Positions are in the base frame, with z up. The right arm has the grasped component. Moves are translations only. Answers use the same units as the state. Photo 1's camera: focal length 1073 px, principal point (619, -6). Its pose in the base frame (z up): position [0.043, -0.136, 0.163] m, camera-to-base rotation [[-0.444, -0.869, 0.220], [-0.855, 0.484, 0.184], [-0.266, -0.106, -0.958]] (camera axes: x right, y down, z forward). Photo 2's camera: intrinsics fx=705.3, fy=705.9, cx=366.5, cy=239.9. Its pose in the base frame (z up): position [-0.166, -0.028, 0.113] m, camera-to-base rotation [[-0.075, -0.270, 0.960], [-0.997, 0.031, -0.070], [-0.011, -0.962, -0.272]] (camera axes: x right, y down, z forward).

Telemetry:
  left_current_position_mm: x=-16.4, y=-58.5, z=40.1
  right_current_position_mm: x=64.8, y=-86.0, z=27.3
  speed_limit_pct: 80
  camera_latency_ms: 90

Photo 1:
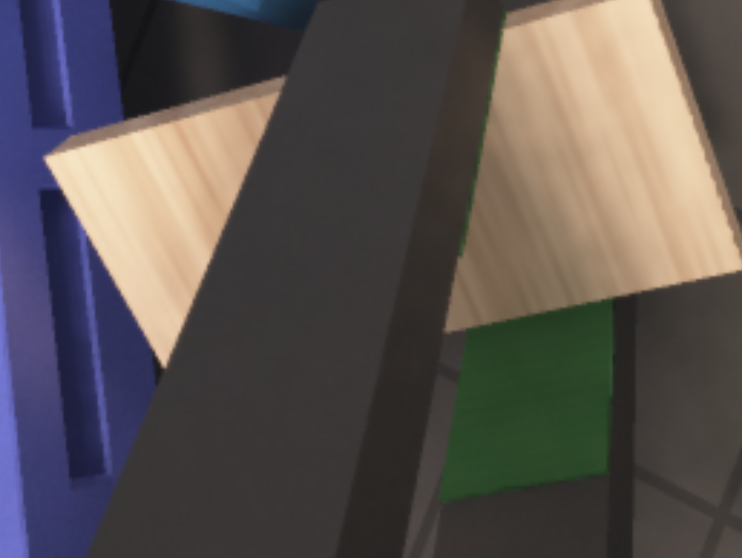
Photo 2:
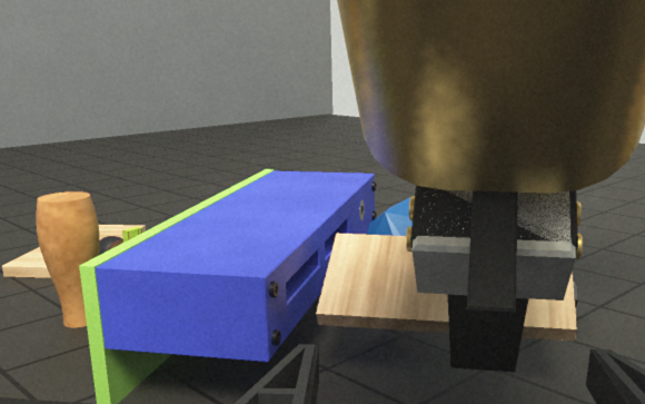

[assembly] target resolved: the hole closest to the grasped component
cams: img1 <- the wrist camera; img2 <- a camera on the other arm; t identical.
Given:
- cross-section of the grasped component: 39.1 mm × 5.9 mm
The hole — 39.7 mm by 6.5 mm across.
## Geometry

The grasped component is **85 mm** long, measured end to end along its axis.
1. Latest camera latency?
90 ms
